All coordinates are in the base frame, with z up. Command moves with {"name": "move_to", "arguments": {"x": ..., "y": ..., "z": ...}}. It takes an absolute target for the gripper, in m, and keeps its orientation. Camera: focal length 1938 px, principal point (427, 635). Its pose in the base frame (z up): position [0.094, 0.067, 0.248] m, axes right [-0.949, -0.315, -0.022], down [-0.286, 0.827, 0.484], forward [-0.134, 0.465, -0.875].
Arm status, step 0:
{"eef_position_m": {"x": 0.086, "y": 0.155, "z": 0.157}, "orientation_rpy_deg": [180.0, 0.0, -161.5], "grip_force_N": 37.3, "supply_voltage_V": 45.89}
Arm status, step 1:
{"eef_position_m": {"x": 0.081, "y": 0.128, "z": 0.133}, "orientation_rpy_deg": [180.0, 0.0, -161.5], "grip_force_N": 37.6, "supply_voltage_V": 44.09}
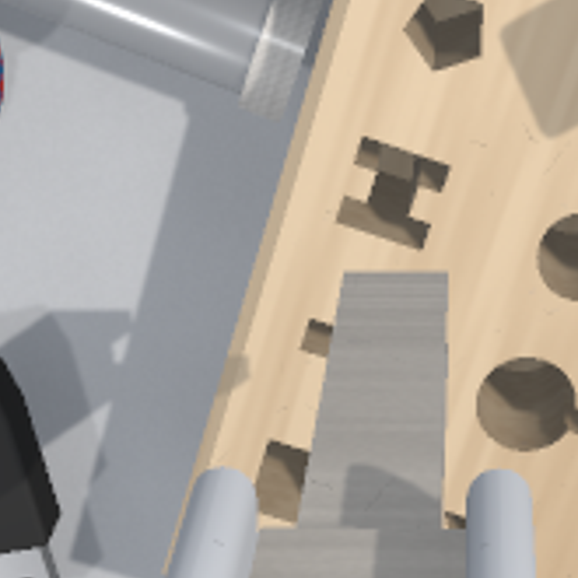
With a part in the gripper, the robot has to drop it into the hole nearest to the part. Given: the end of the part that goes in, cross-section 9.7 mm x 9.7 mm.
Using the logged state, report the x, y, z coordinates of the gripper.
{"x": 0.081, "y": 0.128, "z": 0.133}
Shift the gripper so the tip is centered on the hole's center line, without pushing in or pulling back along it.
{"name": "move_to", "arguments": {"x": 0.083, "y": 0.128, "z": 0.133}}
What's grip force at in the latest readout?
37.6 N
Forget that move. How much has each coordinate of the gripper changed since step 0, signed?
{"x": -0.005, "y": -0.027, "z": -0.024}
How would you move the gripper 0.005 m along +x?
{"name": "move_to", "arguments": {"x": 0.086, "y": 0.128, "z": 0.133}}
